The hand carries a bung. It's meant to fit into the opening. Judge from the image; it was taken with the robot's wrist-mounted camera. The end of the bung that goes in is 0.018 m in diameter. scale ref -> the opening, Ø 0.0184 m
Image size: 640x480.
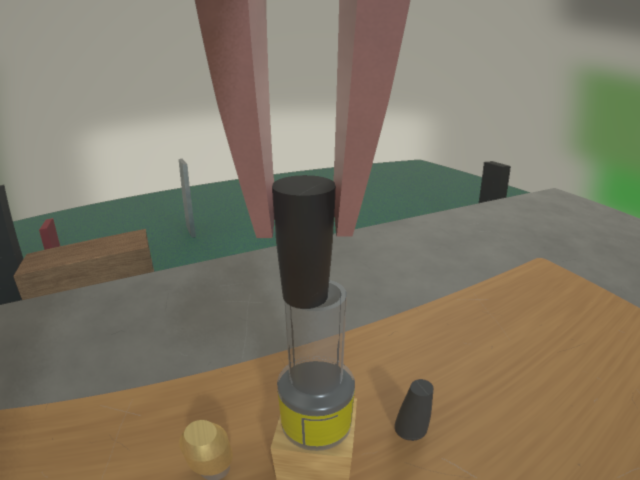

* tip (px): (305,295)
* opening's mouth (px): (315,293)
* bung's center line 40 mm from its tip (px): (303,184)
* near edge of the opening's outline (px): (315,307)
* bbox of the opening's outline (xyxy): [289, 280, 341, 307]
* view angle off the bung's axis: 54 deg
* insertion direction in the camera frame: [0.00, 0.92, 0.40]
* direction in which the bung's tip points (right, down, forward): [-0.01, 0.89, 0.46]
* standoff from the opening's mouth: 0.7 mm
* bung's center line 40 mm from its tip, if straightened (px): (303,182)
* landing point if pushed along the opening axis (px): (305,296)

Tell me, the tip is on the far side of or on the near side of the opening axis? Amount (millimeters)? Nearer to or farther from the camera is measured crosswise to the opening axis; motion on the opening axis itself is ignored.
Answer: near side, 2.1 mm

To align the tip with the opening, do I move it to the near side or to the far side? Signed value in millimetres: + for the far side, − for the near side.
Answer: +2.1

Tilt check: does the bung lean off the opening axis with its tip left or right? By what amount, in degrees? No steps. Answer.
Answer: 0 deg

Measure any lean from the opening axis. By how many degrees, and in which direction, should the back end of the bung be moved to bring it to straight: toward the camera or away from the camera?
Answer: 4°, away from the camera
